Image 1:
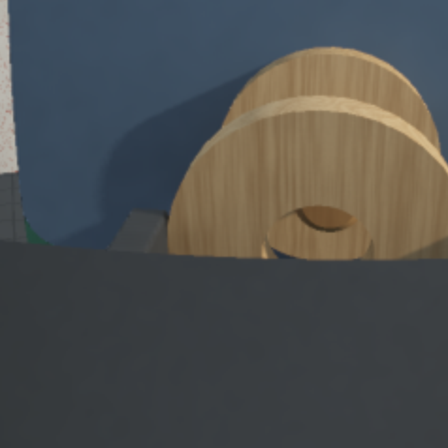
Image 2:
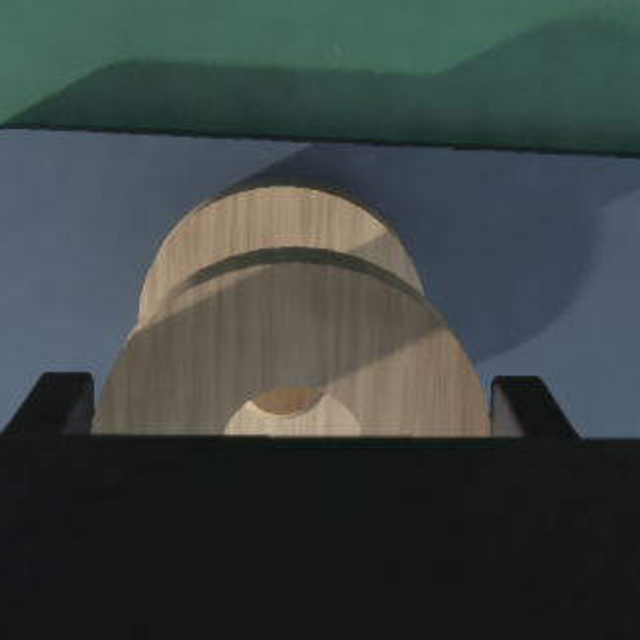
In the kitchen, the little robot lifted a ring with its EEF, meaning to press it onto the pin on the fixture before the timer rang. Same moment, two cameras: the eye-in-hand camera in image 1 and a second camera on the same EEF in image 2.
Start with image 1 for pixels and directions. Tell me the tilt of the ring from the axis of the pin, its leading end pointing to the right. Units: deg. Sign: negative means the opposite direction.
0.8

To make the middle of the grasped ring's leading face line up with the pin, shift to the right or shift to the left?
Right

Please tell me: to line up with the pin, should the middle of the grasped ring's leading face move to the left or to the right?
Right
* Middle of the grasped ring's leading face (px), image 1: (319, 232)
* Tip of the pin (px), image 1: (329, 202)
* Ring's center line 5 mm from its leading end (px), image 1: (318, 245)
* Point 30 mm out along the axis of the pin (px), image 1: (331, 276)
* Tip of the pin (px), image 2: (280, 381)
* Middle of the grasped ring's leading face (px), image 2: (292, 426)
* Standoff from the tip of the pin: 14.0 mm
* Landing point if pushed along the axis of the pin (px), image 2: (293, 382)
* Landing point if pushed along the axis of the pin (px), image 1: (319, 201)

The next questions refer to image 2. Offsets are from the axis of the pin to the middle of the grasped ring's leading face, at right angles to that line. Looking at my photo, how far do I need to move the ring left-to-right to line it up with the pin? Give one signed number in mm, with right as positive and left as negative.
-2.1 mm

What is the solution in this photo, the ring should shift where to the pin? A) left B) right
A
